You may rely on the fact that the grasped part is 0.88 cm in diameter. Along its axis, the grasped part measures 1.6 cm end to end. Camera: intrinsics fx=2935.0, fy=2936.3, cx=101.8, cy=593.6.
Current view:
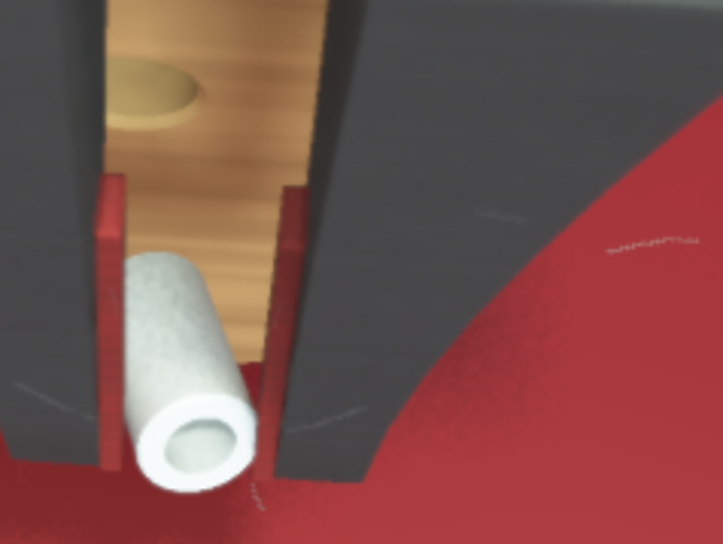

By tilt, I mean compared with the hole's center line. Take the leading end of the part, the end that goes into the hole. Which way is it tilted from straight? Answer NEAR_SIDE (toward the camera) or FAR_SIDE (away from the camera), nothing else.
FAR_SIDE
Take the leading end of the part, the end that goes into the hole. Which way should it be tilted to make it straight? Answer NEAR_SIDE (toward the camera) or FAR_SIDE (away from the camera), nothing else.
NEAR_SIDE
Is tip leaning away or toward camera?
away
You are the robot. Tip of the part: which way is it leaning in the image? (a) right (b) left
b
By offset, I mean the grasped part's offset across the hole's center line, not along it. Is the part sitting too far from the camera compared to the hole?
No
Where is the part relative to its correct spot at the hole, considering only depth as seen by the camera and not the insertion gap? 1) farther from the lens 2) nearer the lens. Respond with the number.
2
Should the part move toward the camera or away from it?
away
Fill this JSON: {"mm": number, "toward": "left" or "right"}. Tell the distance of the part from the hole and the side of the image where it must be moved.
{"mm": 2.5, "toward": "left"}
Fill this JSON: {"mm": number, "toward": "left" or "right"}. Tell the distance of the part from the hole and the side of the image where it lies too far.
{"mm": 2.5, "toward": "right"}
